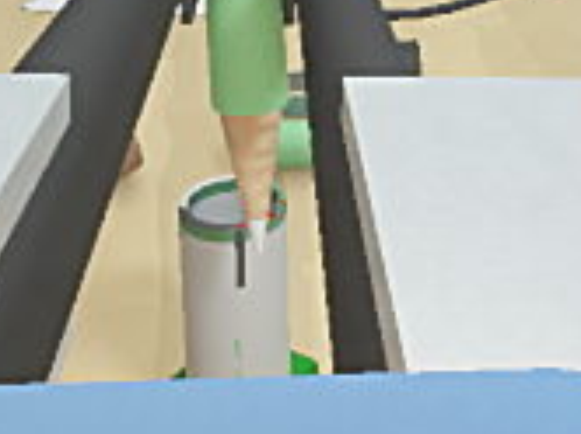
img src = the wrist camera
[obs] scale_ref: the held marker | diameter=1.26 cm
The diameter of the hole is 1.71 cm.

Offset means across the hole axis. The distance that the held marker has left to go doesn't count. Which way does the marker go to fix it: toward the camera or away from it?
Away from the camera, 21.4 mm.
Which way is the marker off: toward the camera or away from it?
Toward the camera, 21.4 mm.
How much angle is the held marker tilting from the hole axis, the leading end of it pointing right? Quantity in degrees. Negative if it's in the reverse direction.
+1
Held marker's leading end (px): (258, 252)
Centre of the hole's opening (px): (232, 200)
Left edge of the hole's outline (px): (187, 203)
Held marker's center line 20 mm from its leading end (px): (252, 139)
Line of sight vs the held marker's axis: 60°
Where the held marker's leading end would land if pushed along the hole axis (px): (258, 261)
